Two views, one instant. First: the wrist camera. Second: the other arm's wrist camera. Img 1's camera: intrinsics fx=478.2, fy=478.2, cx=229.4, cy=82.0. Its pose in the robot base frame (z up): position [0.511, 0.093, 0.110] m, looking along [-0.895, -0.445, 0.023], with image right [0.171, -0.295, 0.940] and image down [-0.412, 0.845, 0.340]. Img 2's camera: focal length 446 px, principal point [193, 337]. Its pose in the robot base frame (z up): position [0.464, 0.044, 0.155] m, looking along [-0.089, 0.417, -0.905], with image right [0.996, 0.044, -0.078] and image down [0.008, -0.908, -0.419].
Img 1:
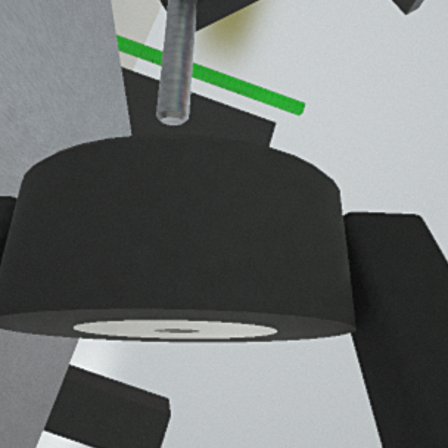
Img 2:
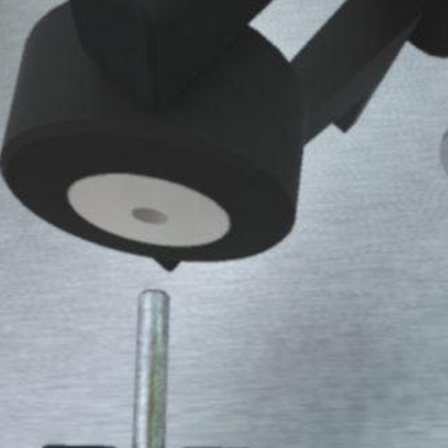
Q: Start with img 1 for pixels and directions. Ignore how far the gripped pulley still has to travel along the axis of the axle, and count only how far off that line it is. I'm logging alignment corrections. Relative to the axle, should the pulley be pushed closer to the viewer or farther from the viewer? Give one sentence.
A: It should be pushed closer to the viewer.

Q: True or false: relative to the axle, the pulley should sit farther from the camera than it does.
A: False

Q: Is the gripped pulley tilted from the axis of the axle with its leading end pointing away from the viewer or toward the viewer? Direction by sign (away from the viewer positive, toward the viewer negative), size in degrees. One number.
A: 7

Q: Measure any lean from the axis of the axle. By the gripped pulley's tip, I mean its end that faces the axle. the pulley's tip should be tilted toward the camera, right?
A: yes

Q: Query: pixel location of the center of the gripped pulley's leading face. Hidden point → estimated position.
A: [184, 197]

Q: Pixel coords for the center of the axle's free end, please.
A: [172, 121]

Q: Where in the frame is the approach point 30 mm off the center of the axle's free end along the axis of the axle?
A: [146, 407]

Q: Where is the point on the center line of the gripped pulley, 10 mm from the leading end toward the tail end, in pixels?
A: [179, 288]

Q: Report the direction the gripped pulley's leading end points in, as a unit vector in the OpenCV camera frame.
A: [0.01, -0.85, 0.53]

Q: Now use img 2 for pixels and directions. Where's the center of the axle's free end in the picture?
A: [154, 291]

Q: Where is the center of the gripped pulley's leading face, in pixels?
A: [149, 216]

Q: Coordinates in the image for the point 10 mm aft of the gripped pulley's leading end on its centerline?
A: [162, 144]

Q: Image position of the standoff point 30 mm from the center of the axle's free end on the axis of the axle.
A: [162, 82]

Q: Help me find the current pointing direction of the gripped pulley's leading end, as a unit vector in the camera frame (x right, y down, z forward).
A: [-0.14, 0.98, -0.14]

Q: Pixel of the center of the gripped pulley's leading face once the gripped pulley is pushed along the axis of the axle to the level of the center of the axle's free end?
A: [147, 286]

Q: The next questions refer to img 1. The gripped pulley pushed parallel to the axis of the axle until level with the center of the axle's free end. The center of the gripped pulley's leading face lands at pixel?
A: [190, 124]

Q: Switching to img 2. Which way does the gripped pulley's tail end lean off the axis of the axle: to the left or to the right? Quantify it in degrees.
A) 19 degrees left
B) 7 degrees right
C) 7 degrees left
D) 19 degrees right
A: B

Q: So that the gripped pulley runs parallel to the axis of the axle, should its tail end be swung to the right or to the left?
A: Left

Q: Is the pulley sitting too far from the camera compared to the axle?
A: No

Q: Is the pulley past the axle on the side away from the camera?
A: No
